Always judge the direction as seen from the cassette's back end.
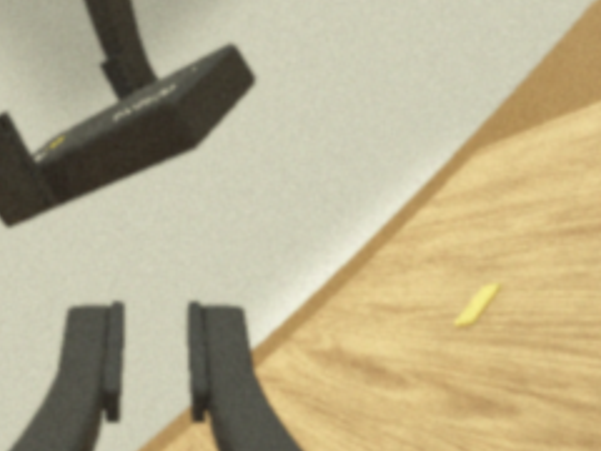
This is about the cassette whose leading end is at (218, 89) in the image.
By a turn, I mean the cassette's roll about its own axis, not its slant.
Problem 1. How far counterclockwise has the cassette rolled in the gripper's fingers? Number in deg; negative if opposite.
-7
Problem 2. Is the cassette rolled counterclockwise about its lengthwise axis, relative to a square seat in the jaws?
no
